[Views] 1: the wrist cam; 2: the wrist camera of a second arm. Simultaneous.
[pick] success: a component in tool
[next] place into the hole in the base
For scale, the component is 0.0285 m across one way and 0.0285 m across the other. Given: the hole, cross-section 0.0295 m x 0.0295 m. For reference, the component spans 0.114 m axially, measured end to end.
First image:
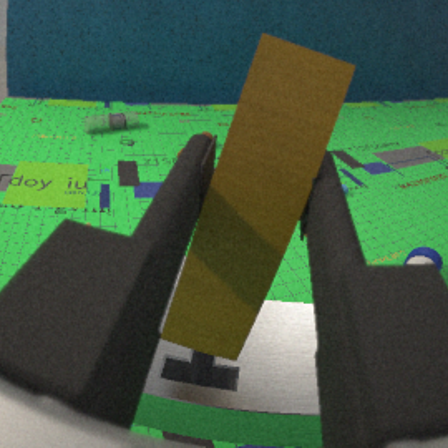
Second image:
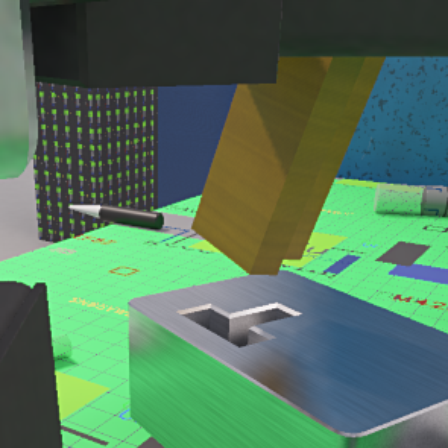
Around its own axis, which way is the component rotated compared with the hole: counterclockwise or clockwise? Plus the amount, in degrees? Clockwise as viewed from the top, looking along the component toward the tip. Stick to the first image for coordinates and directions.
Counterclockwise, 0.7°
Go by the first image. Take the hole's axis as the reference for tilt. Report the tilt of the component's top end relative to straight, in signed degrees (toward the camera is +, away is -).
-9.5°
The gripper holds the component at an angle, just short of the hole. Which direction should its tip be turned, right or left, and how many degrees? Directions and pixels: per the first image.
Right, 13.7 degrees
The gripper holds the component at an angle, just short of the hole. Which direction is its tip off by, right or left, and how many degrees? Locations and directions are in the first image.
Left, 13.7 degrees
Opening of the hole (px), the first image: (202, 356)
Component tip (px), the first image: (203, 328)
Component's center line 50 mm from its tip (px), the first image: (241, 227)
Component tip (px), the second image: (256, 252)
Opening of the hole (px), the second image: (248, 318)
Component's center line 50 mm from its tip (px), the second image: (326, 70)
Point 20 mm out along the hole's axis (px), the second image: (253, 252)
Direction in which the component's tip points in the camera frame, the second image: [-0.29, 0.83, 0.48]
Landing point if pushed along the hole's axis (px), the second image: (252, 316)
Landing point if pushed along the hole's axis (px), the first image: (202, 353)
